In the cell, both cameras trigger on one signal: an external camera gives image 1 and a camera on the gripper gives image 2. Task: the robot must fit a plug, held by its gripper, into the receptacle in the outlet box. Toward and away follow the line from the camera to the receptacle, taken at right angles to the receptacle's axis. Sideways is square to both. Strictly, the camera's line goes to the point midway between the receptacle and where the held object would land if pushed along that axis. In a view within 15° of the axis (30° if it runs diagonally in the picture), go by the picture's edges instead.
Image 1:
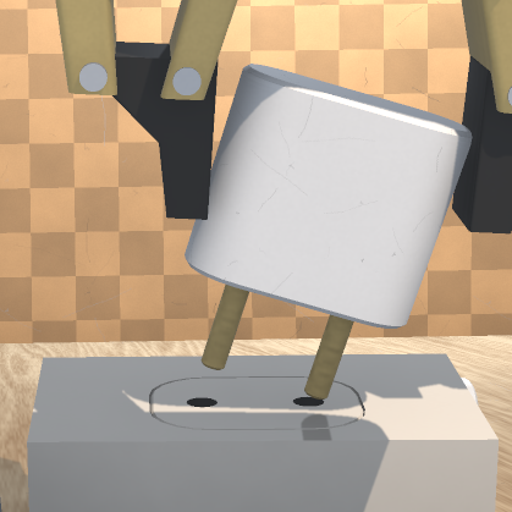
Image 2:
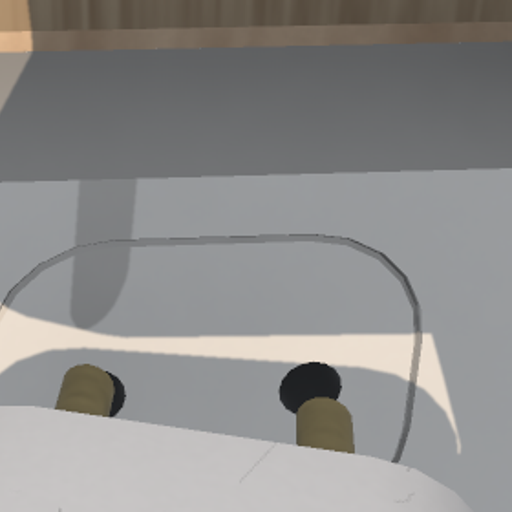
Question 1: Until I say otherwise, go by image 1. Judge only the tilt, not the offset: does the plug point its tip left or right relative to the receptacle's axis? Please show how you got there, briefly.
Tip at [263, 381]
50 mm back along its center line: [354, 109]
If it were straight, that would be at [266, 98]
The difference has a component of 88.6 px right
At about 6.02 px/mm, that's 88.6 / 6.02 = 14.7 mm
Its rear end leans asin(14.7 / 50) = 17° that way, so its tip points left
=> Left
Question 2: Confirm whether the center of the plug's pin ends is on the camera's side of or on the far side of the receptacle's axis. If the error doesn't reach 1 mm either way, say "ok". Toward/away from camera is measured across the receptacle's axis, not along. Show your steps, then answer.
Image 1: tip at [263, 381], receptacle at [255, 402]
Image 2: tip at [204, 399], receptacle at [202, 393]
Let g be the gap along the axis, d the offset away from image 1's camera, and s the offset to the right in image 1
s ≈ 1.4 mm
In image 1 it looks 3.7 mm out along the axis: 0.95 g + 0.31 d = 3.7
In image 2 it looks 0.5 mm out along the axis: 0.62 g + 0.71 d - 0.34 s = 0.5
Solving: g = 4.8 mm, d = -2.8 mm
=> Camera's side
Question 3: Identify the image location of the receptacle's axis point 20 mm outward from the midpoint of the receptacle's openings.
[256, 294]
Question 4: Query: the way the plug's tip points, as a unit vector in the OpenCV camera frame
[-0.27, 0.92, 0.28]
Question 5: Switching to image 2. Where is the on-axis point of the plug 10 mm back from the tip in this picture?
[195, 480]
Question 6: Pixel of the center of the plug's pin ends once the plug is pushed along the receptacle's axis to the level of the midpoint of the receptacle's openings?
[190, 365]
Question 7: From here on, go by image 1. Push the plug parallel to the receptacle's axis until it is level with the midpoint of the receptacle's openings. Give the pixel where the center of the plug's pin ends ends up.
[263, 407]
